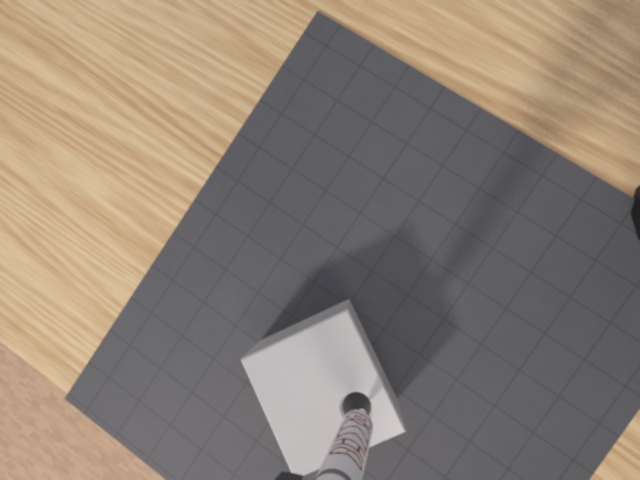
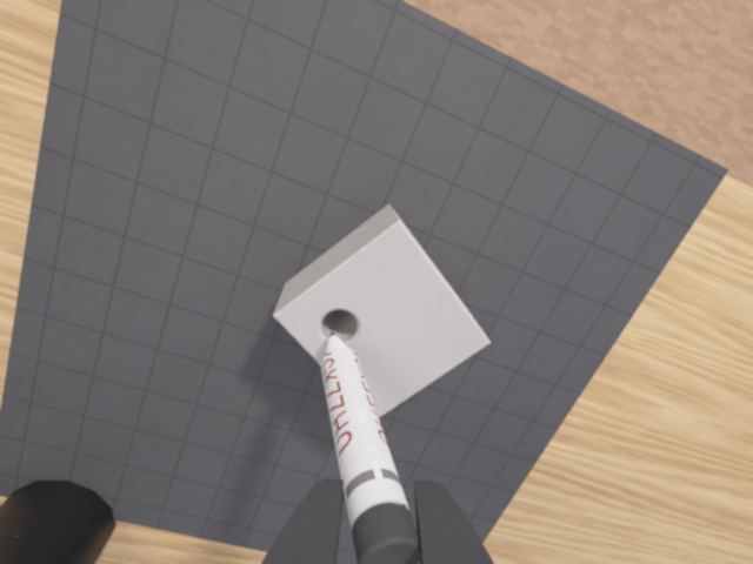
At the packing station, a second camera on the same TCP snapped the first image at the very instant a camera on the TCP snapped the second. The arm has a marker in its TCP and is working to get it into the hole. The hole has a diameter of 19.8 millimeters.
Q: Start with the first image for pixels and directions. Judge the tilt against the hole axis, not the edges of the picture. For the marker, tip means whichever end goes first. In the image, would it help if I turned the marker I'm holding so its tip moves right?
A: No
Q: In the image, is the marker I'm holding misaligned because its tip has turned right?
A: Yes
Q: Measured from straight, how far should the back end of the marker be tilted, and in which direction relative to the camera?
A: 6.3°, away from the camera
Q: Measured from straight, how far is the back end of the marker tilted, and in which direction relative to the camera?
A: 6.3°, toward the camera
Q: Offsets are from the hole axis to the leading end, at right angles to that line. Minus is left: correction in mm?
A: -4.1 mm
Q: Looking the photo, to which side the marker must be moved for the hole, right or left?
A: Left
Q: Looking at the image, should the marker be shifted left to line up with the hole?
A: Yes
